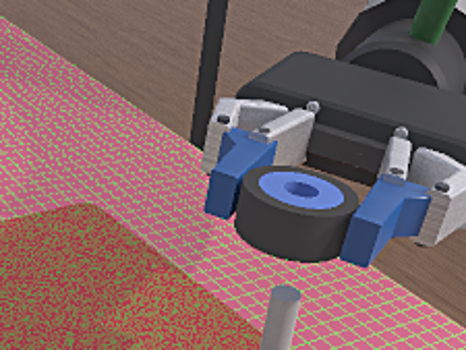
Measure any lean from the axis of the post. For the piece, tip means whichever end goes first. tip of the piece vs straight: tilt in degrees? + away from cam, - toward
-2°

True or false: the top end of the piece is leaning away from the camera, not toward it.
True

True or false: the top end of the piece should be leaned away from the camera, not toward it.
False

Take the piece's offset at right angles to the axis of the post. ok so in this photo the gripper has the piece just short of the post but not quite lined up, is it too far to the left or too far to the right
too far to the left

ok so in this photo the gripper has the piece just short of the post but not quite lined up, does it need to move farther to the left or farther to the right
farther to the right

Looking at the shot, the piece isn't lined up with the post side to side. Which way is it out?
Left

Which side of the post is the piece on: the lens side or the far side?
the far side

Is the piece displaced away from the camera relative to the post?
Yes
